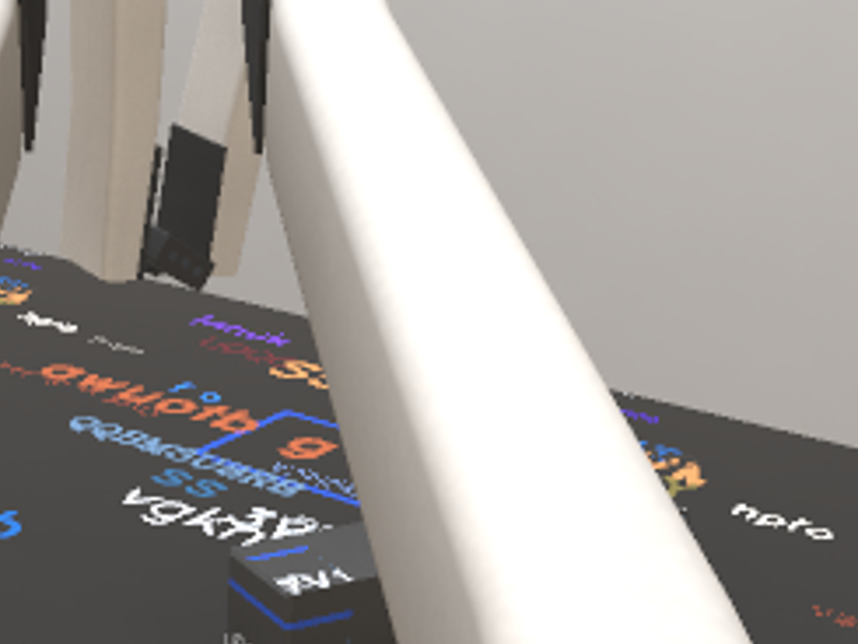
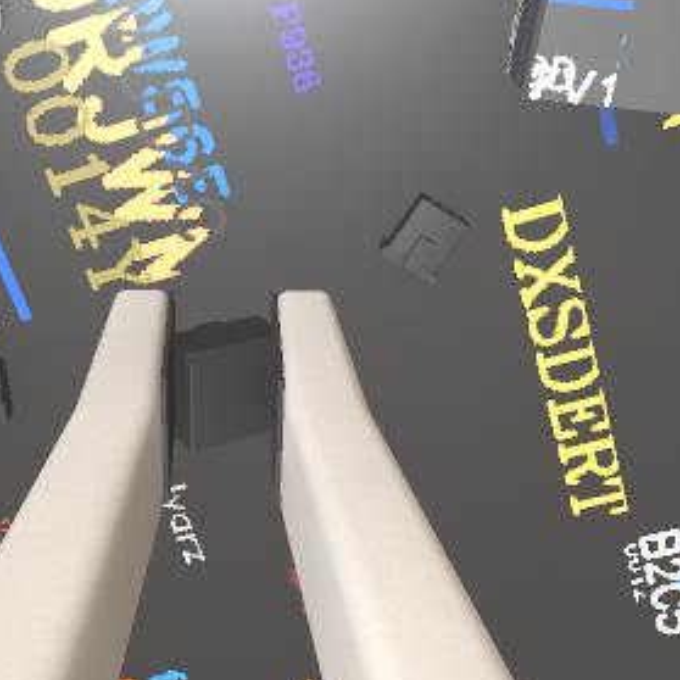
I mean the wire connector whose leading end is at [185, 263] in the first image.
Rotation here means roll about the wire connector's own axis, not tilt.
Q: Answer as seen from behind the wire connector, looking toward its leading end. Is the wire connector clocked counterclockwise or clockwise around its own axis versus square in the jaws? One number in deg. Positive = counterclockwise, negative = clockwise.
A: 28.5
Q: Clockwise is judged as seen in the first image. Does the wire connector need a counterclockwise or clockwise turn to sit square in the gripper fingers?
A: counterclockwise
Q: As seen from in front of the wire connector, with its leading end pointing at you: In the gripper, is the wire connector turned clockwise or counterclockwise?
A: clockwise
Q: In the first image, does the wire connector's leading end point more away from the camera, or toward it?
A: toward
